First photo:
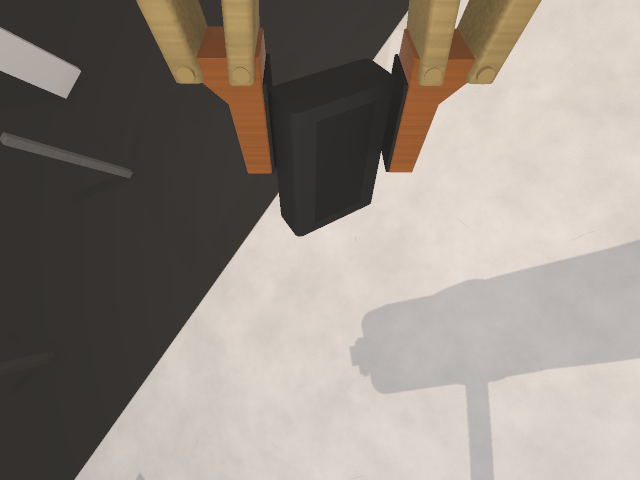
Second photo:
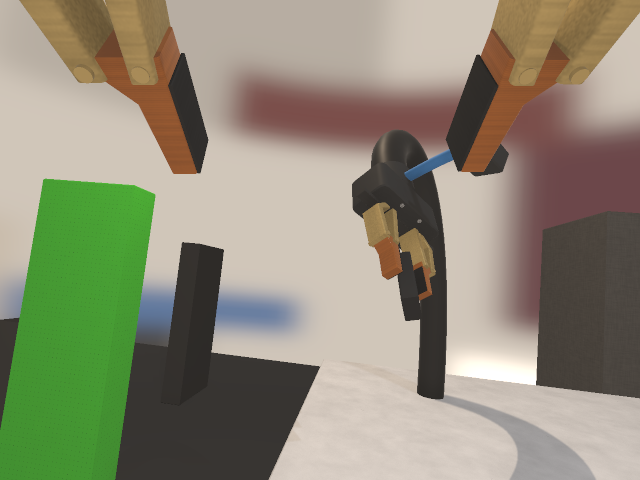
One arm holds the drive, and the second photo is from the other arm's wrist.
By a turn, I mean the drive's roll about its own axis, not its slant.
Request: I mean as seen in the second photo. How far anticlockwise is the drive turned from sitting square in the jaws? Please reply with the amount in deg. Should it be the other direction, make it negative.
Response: -30.3

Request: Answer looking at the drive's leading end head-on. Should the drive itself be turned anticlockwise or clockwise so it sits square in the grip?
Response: Anticlockwise

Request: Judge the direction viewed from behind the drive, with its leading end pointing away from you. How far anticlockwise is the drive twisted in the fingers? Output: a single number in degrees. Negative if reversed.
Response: +30.3
